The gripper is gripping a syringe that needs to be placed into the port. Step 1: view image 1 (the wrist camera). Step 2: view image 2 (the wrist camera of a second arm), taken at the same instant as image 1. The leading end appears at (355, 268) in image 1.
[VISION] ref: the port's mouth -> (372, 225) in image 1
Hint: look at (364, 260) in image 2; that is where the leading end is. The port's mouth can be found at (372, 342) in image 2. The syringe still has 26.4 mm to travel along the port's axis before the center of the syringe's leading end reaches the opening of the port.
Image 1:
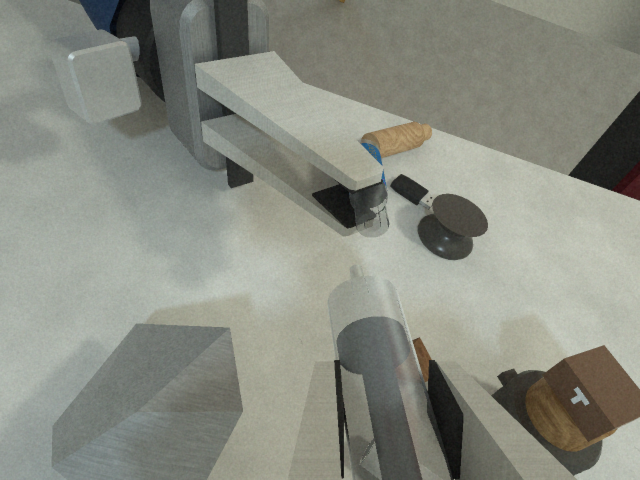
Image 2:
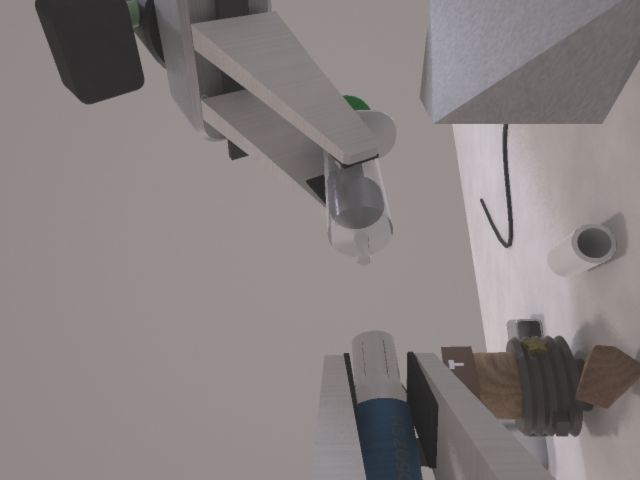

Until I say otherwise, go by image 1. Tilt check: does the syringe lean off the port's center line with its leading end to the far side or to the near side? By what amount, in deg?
Near side, 1°
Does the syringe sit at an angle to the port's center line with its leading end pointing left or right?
Left
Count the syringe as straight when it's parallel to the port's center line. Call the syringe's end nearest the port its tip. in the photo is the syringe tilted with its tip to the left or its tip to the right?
left
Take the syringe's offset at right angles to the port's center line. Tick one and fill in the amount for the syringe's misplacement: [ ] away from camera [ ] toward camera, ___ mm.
Toward camera, 2.7 mm
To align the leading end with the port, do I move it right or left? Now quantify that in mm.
Right, 8.2 mm
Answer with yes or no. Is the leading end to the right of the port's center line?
No
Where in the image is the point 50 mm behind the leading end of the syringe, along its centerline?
(383, 396)
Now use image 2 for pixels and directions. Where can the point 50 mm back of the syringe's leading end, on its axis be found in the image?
(353, 180)
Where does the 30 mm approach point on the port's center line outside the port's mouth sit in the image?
(364, 269)
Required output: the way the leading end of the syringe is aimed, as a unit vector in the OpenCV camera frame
[0.02, 0.64, -0.77]
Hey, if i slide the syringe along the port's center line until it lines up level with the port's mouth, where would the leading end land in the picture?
(371, 327)
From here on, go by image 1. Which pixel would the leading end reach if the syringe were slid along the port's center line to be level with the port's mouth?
(351, 222)
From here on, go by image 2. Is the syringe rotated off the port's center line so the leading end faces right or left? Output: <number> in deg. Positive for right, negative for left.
1
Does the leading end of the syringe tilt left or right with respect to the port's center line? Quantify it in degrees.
Right, 1°
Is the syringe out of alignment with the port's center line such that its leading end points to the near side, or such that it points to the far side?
Near side
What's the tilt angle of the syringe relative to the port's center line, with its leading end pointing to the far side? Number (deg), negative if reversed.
-5
